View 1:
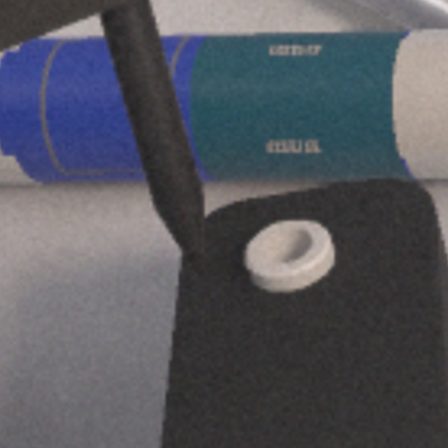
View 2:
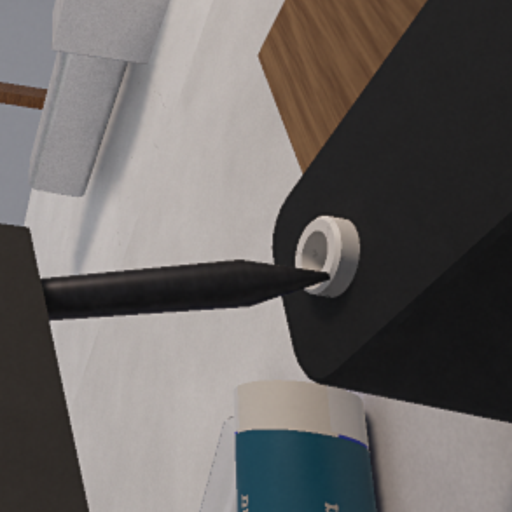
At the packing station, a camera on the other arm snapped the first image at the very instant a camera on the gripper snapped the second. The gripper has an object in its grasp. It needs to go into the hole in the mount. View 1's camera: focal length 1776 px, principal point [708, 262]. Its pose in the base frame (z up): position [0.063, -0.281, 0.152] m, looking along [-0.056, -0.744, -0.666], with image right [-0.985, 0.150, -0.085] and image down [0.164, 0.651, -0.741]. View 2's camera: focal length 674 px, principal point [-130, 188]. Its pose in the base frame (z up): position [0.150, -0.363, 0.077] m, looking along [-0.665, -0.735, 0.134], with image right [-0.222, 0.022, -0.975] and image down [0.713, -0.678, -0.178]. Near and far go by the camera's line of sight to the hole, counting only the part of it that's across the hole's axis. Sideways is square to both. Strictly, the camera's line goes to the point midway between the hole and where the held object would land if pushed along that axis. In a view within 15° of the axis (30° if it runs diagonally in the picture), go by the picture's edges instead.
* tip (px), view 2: [329, 276]
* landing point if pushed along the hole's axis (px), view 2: [359, 281]
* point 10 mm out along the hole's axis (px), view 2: [219, 237]
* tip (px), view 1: [199, 273]
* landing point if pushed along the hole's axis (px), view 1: [207, 293]
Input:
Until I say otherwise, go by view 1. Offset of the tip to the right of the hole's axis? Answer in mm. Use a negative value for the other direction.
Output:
-8.8
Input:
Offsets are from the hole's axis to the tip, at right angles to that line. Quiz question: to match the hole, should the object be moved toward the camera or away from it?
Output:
Away from it
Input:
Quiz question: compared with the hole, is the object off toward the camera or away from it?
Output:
Toward it
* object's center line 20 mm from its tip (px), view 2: [113, 293]
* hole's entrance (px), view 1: [286, 245]
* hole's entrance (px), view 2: [314, 254]
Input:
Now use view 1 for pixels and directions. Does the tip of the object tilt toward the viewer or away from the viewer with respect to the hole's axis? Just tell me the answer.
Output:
toward
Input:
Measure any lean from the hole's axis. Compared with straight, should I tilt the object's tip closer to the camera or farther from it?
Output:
Farther from the camera.
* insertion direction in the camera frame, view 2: [0.97, 0.18, -0.13]
